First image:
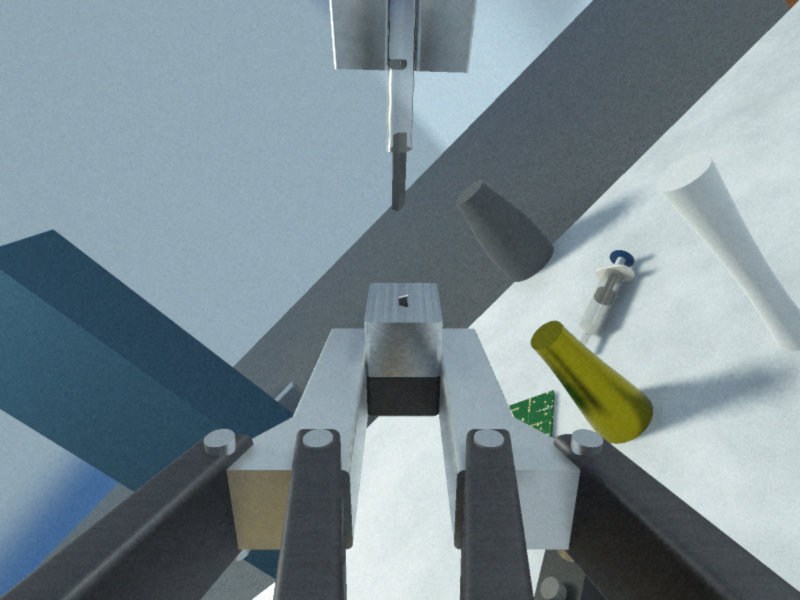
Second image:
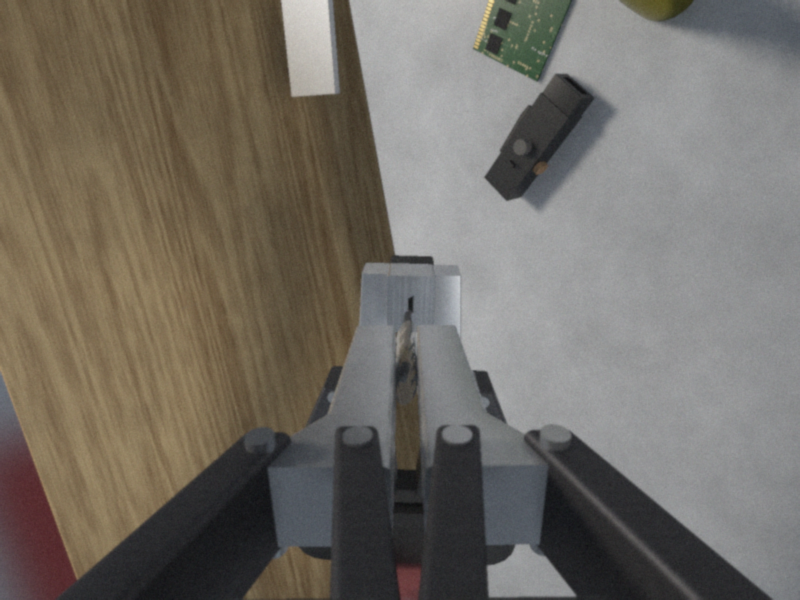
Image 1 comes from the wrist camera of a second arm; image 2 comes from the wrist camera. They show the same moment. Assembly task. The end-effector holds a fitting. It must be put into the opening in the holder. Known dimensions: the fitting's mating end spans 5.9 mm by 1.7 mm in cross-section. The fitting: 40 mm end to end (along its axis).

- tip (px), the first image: x=397, y=207
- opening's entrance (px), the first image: x=403, y=300
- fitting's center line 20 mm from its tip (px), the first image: x=400, y=107
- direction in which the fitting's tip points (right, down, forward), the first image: [-0.03, 0.91, 0.41]
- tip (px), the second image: x=406, y=318
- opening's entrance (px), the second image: x=410, y=304
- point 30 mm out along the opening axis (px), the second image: x=409, y=344
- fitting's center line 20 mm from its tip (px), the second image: x=406, y=348
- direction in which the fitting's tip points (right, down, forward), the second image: [0.00, -0.36, 0.93]
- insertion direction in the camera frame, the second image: [0.03, -0.36, 0.93]
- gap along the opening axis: 20 mm
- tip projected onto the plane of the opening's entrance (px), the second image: x=407, y=294
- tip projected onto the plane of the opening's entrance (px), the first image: x=398, y=294
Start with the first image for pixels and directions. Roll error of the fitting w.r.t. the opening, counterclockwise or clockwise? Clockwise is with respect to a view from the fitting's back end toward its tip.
clockwise
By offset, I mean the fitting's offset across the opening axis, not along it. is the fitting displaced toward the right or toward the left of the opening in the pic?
toward the left
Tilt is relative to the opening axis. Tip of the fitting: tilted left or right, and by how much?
Left by 2°
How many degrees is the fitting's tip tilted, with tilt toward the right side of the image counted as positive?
-2°
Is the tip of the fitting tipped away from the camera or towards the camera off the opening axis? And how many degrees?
0°
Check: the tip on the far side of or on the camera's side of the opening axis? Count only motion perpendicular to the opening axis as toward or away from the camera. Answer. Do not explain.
far side
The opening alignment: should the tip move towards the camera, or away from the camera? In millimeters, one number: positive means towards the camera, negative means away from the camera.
4
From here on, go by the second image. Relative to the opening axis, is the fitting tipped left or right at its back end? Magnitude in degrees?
2° right
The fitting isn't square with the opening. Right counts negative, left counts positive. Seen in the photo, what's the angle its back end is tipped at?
-2°
